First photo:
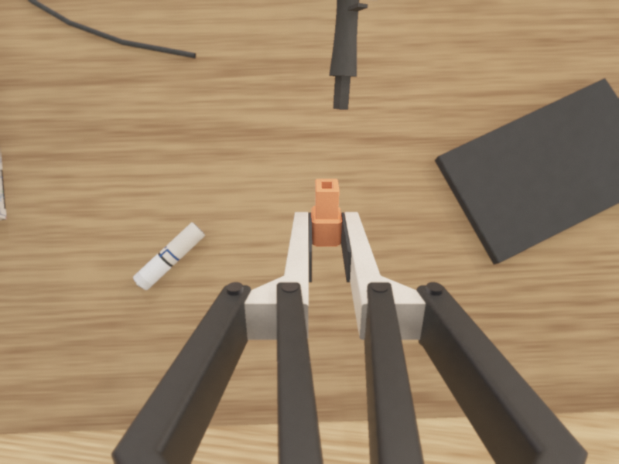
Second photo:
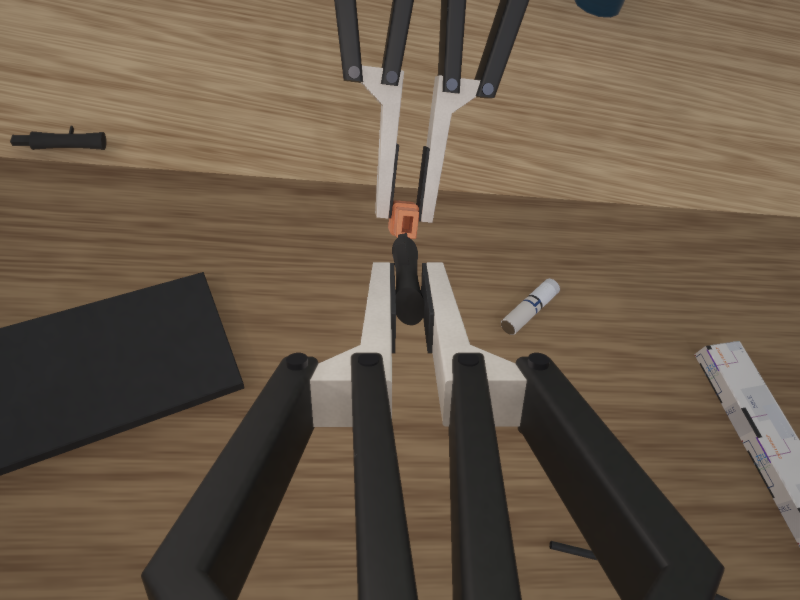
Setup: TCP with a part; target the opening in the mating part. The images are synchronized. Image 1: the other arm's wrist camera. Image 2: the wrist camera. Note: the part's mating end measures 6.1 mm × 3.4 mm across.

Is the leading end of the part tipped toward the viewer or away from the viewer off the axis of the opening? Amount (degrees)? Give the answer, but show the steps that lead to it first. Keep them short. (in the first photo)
If it were straight, the part would be seen about 76° from end-on
It's seen about 88° from end-on
Its tail end leans 88 - 76 = 12° away from the viewer, so its leading end points toward the viewer
Answer: 12° toward
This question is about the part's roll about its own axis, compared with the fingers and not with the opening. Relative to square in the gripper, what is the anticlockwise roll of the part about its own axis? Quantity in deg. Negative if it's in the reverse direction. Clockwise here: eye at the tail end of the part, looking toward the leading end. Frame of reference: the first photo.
13
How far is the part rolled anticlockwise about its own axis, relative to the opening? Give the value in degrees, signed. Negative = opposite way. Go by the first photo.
19
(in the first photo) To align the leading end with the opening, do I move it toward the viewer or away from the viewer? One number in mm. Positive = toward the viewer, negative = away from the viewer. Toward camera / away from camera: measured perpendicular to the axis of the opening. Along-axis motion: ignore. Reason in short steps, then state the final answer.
Leading end at (340, 109), opening at (327, 184)
Gap along the axis ≈ 28.0 mm
Pushed straight in, it lands at (337, 182)
Its miss has a component of 2.4 px away from the viewer
Scale that way ≈ 1.03 px/mm
Offset = 2.4 / 1.03 = 2.3 mm
Answer: 2.3
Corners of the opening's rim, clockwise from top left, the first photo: (321, 181), (332, 181), (333, 188), (321, 188)
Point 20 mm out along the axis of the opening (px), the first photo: (328, 133)
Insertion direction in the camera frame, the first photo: [0.00, 0.87, 0.50]
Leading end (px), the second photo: (404, 240)
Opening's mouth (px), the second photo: (407, 224)
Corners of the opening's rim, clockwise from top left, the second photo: (403, 216), (413, 216), (411, 233), (401, 232)
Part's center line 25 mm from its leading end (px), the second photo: (406, 269)
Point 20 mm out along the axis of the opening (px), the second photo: (413, 232)
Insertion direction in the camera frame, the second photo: [-0.09, -0.29, 0.95]
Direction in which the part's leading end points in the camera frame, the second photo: [-0.02, -0.47, 0.88]
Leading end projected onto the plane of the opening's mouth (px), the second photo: (397, 228)
